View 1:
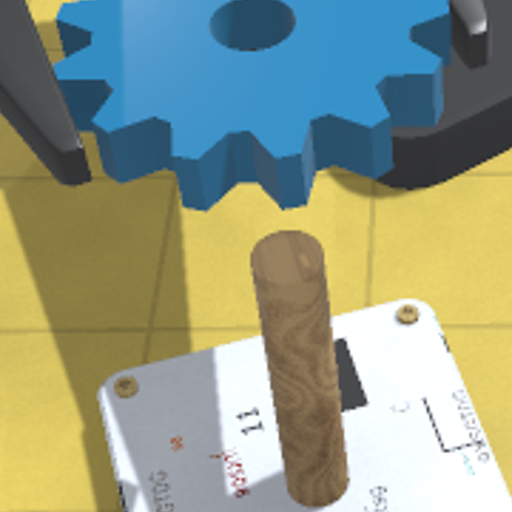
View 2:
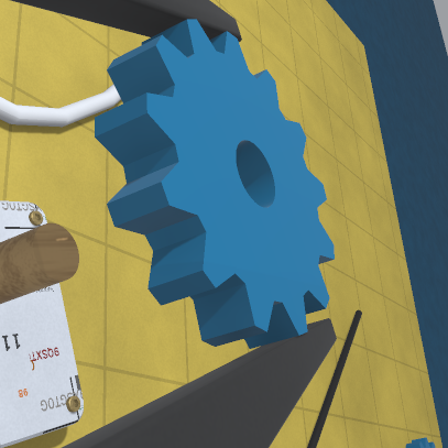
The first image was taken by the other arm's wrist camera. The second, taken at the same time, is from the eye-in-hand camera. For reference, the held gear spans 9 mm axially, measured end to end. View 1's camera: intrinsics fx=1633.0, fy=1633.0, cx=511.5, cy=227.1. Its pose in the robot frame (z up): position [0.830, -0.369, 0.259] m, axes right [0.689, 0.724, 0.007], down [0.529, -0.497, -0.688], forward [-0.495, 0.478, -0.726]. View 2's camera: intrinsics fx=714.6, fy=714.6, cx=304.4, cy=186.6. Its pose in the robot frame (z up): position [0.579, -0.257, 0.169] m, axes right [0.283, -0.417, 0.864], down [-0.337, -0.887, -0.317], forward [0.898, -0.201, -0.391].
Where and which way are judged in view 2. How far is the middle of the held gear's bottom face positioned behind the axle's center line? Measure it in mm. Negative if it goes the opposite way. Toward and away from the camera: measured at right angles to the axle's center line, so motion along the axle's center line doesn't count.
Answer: -1
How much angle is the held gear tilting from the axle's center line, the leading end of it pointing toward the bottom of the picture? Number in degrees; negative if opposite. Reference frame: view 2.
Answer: 0
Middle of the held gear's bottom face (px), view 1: (259, 75)
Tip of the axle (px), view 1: (286, 256)
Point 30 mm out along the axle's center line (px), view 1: (267, 113)
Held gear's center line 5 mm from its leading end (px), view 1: (255, 47)
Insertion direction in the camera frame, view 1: [-0.01, 0.69, 0.73]
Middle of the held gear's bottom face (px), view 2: (209, 191)
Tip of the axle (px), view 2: (57, 251)
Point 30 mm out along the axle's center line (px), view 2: (183, 202)
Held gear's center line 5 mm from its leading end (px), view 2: (234, 182)
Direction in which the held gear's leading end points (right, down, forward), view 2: [-0.86, 0.32, 0.39]
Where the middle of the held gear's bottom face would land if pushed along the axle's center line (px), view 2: (52, 252)
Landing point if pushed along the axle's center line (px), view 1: (284, 251)
